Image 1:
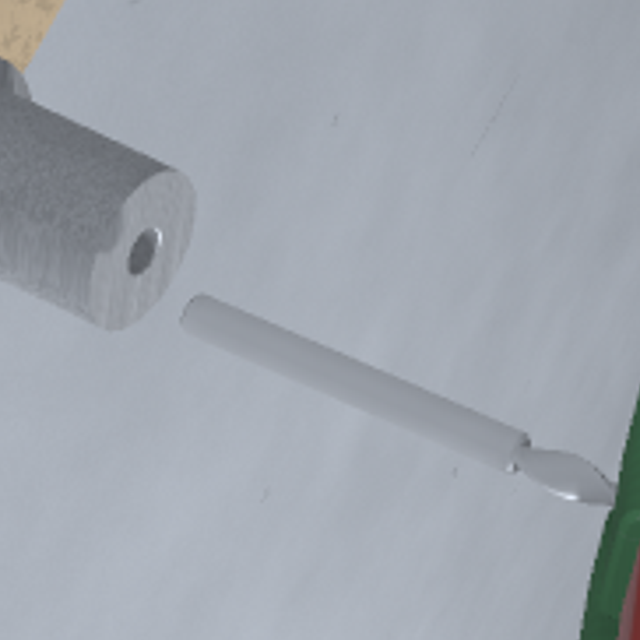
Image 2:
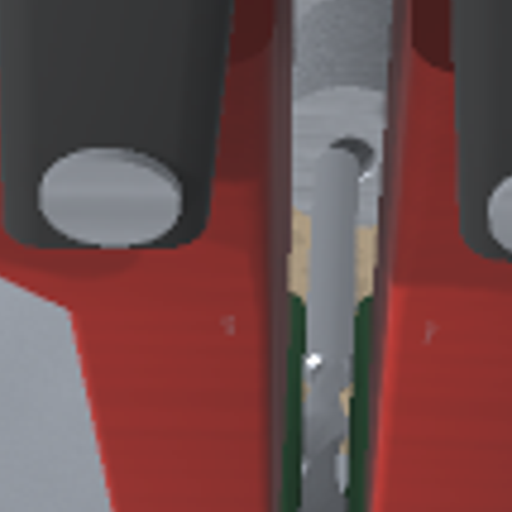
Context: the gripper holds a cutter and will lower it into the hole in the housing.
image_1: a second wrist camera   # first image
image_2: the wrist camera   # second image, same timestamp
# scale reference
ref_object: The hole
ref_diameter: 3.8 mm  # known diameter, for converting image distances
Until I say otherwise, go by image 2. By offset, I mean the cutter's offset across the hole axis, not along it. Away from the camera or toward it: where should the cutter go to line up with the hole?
Away from it
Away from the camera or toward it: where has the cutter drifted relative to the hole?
Toward it
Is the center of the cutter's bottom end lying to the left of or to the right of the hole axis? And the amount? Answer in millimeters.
1 mm left
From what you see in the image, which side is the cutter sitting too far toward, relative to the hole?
The left
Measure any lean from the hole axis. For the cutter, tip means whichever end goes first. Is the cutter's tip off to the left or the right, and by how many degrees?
The left, 3.3°
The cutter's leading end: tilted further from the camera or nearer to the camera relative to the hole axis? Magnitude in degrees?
1.9 degrees further
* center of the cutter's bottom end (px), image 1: [192, 312]
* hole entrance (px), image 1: [144, 251]
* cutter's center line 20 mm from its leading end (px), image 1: [434, 417]
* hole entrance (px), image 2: [351, 158]
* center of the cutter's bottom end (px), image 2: [336, 164]
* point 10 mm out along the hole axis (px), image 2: [340, 228]
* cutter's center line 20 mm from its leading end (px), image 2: [330, 315]
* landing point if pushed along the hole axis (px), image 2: [343, 120]
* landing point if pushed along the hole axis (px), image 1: [114, 275]
